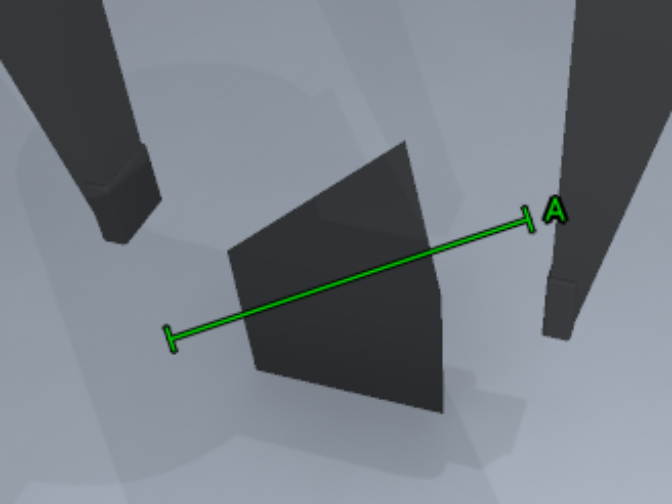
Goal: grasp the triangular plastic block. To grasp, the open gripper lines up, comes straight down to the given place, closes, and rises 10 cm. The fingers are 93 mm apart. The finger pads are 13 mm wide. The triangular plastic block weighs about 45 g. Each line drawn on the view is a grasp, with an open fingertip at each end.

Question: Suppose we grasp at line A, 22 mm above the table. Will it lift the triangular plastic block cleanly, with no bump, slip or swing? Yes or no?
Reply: Yes
